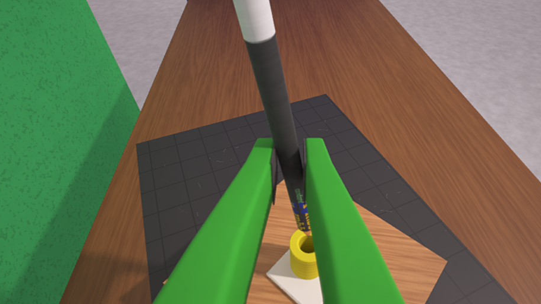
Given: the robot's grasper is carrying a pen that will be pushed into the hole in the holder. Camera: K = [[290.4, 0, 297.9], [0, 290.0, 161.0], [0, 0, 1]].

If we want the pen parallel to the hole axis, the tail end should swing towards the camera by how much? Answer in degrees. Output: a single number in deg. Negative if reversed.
0

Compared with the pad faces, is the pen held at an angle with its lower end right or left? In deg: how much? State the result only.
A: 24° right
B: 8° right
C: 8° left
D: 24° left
B

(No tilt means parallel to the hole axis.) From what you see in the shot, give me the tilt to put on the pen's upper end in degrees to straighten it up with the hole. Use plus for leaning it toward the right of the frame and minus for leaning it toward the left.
8°

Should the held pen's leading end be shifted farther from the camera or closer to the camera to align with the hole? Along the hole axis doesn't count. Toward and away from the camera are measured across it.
Farther

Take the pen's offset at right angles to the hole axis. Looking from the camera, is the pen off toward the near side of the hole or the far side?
Near side
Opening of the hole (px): [308, 243]
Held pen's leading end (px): [308, 236]
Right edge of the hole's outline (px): [318, 244]
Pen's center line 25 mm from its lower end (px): [303, 215]
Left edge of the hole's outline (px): [298, 242]
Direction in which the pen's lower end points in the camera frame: [0.15, 0.69, 0.71]
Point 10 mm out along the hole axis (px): [308, 236]
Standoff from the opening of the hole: 13 mm
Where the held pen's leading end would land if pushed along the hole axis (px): [308, 246]
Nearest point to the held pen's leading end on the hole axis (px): [308, 233]
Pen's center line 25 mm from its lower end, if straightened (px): [309, 215]
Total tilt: 8°
